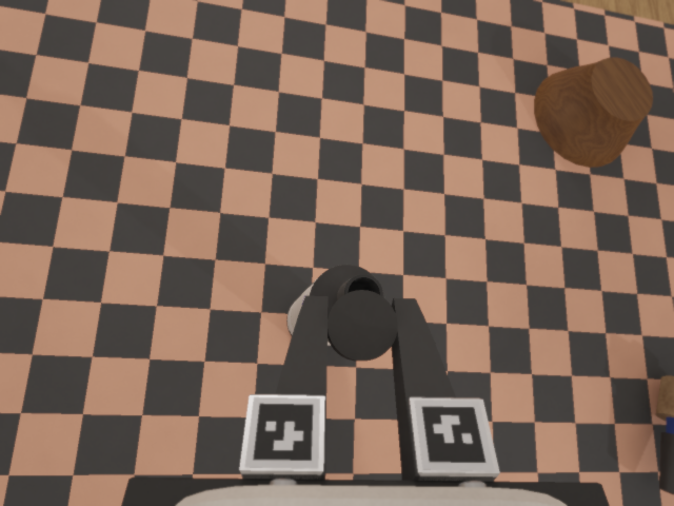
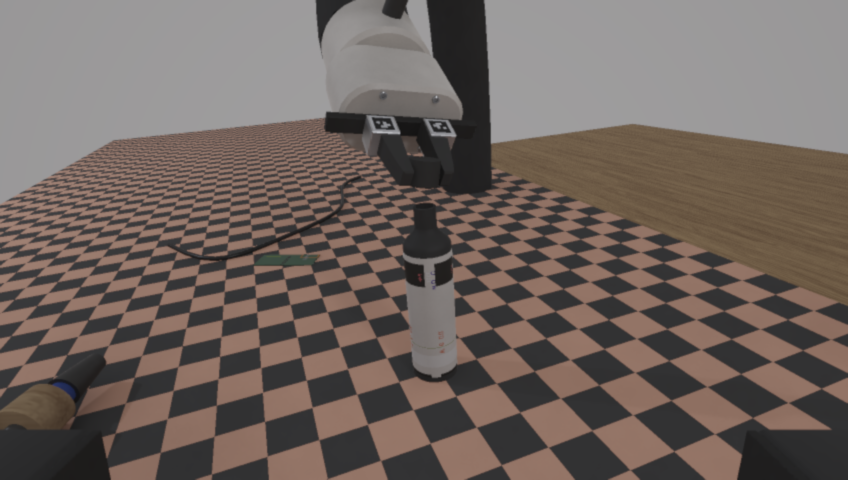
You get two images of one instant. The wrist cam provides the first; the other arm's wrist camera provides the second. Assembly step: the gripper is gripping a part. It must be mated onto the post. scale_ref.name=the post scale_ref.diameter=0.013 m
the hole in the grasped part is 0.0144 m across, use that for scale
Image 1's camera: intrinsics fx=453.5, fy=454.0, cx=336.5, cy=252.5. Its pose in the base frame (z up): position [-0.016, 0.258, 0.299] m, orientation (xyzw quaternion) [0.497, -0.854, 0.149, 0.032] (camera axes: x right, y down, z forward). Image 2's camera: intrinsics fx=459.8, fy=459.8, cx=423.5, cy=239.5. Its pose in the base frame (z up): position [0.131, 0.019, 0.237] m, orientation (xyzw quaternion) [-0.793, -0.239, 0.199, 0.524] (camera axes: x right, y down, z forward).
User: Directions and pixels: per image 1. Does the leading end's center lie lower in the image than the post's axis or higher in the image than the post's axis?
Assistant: lower
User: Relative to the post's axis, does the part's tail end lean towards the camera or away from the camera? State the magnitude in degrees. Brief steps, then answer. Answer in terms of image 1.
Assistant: If it were straight, the part would be seen about 15° from end-on
It's seen about 6° from end-on
Its tail end leans 15 - 6 = 9° towards the camera, so its leading end points away from the camera
Answer: towards, 9°
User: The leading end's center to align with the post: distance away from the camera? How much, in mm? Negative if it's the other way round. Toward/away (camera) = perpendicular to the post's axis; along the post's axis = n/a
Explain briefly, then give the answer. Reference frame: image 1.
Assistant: Image 1: leading end at (357, 328), post at (364, 293)
Image 2: leading end at (422, 185), post at (424, 205)
Let g be the gap along the axis, d the offset away from image 1's camera, and s the offset downward in image 1
s ≈ 9.3 mm
In image 1 it looks -6.6 mm out along the axis: 0.29 g + 0.95 d - 0.1 s = -6.6
In image 2 it looks 11.9 mm out along the axis: 0.95 g - 0.21 d + 0.22 s = 11.9
Solving: g = 8.5 mm, d = -8.6 mm
Answer: 8.6
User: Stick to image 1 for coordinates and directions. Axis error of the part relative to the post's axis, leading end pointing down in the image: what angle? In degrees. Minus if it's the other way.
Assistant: 4
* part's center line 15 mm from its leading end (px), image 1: (362, 325)
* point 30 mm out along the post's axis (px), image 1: (394, 277)
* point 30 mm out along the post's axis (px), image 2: (420, 152)
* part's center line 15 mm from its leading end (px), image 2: (424, 159)
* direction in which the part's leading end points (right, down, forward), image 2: [-0.08, 0.95, 0.32]
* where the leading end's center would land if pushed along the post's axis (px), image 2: (423, 199)
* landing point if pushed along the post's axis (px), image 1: (351, 330)
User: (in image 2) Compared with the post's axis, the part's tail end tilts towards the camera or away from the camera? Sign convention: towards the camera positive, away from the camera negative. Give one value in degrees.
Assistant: -3
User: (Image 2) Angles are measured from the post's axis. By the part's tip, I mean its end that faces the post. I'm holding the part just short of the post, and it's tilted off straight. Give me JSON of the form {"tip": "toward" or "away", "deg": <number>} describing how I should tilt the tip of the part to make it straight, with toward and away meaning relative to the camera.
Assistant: {"tip": "away", "deg": 3}
